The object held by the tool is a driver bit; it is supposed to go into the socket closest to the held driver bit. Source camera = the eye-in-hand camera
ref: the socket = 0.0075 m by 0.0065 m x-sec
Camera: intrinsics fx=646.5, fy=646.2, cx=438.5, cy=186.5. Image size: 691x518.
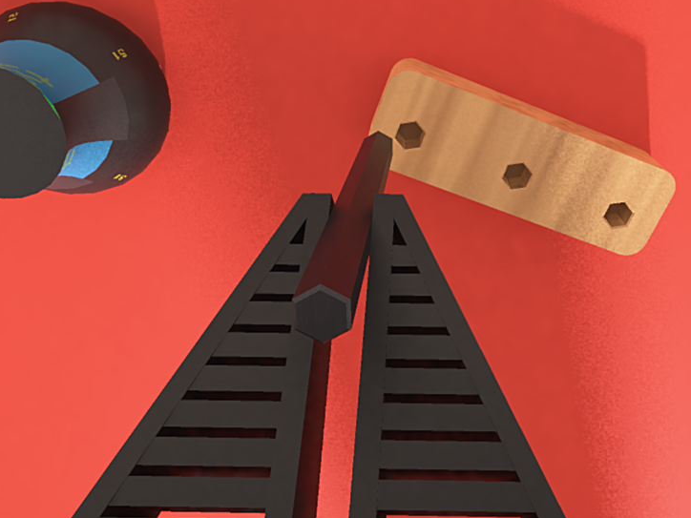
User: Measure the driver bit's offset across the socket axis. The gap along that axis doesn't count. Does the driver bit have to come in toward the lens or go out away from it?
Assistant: out
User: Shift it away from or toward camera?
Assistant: Away
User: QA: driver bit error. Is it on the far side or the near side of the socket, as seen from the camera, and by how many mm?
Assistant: Near side, 1.1 mm
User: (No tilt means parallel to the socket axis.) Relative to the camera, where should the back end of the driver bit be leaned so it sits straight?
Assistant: Away from the camera
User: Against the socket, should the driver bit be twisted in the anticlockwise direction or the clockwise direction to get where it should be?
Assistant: clockwise
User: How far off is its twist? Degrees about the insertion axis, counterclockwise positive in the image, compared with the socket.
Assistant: +22
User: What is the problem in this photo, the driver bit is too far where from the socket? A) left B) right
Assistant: A
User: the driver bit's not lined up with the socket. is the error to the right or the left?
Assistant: to the left
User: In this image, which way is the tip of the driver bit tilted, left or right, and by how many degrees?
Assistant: Right, 2 degrees
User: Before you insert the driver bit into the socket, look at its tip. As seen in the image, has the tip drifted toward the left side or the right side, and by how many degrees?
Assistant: The right side, 2 degrees
